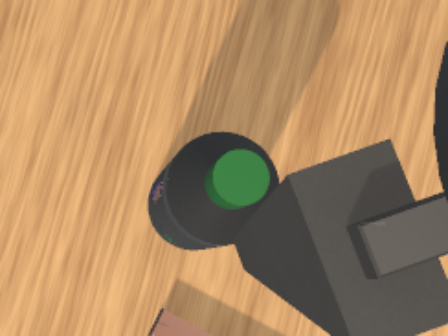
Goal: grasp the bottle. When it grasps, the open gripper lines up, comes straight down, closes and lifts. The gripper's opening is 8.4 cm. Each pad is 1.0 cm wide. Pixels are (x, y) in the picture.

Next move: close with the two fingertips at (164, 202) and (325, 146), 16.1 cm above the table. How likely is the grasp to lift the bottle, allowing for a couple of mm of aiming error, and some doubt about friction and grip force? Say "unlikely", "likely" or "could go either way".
unlikely
